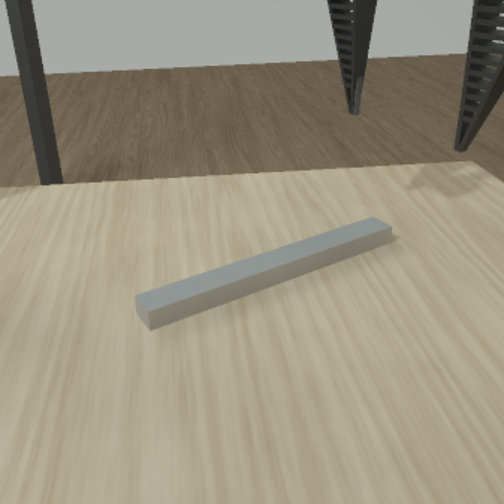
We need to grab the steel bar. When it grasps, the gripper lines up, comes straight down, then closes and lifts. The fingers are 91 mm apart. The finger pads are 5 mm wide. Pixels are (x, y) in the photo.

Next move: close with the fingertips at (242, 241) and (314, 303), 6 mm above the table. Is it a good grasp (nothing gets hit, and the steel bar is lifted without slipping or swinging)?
Yes.
